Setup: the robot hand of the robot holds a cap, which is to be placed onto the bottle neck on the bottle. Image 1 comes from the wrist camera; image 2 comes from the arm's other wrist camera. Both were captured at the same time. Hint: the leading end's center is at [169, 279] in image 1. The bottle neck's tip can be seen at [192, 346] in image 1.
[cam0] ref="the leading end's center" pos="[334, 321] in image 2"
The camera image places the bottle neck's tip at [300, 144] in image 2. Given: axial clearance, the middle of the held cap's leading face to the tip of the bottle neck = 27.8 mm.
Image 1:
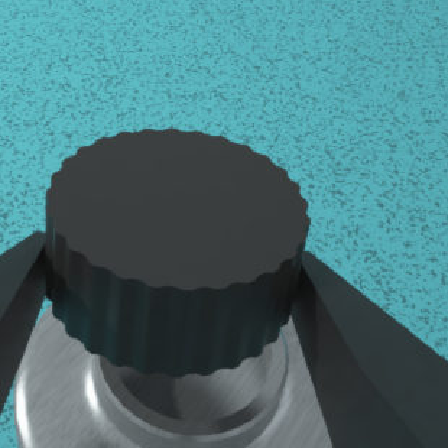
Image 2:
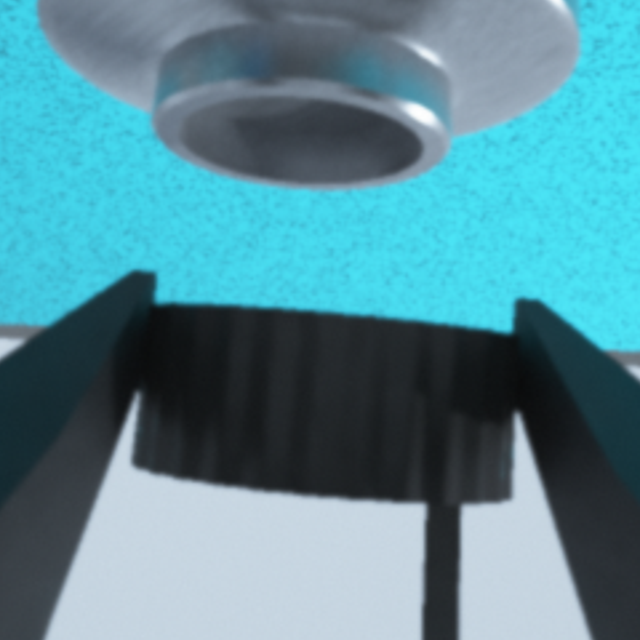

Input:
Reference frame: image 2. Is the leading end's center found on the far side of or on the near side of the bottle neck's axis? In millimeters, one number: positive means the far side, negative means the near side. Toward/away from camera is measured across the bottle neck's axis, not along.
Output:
-2.3
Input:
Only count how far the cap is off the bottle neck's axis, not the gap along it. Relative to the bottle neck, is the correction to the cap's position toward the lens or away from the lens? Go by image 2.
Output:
Away from the lens
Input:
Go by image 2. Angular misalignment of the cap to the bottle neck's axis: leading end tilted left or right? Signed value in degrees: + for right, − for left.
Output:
1
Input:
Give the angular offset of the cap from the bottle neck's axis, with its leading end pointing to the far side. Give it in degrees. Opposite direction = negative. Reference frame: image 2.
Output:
-10
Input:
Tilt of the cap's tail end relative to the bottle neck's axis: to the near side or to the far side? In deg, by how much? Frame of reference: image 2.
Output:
far side, 10 degrees
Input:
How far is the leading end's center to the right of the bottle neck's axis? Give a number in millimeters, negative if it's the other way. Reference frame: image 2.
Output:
7.0
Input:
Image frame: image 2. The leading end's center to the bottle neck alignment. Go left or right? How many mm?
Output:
left, 7.0 mm
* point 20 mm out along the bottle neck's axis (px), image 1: [199, 295]
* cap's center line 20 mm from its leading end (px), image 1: [177, 205]
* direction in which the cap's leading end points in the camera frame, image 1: [-0.09, 0.86, 0.49]
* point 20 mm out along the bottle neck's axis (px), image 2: [290, 269]
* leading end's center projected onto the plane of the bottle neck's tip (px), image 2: [346, 142]
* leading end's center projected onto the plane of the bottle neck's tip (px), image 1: [162, 352]
